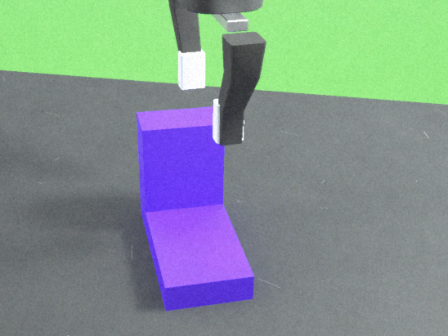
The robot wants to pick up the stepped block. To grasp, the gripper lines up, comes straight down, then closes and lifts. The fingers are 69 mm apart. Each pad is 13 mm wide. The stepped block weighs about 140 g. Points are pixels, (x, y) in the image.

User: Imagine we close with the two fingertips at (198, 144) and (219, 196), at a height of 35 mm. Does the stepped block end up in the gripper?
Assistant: Yes.
